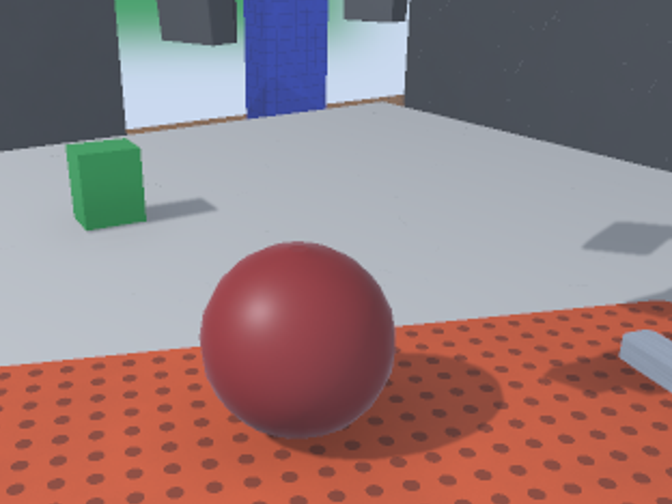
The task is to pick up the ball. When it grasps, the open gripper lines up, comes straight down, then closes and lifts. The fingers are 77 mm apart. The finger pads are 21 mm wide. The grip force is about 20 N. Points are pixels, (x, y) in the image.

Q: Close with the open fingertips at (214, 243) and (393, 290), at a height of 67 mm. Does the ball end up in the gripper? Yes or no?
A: No
